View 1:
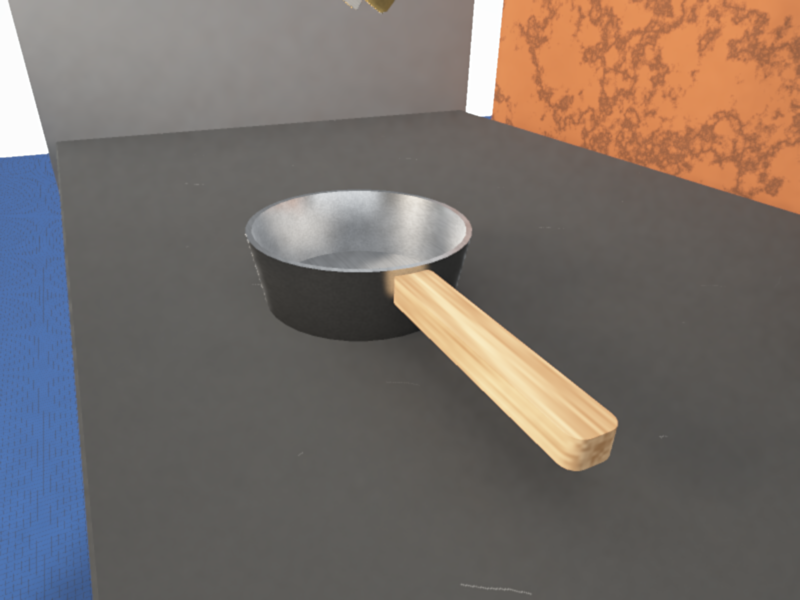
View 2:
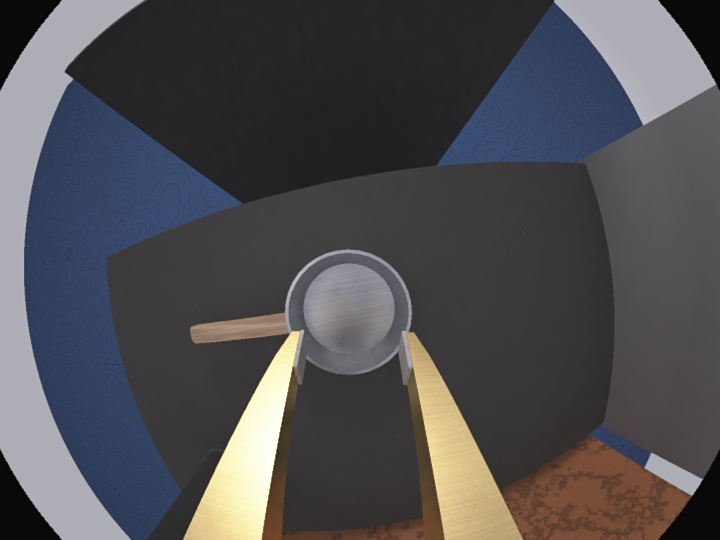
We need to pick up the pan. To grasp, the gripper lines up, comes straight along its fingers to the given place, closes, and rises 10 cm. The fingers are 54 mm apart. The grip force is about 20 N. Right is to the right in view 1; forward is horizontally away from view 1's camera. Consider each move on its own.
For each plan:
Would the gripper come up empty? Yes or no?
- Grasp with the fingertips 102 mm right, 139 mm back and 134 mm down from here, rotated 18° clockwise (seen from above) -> Yes
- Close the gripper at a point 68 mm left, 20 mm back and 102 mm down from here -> Yes
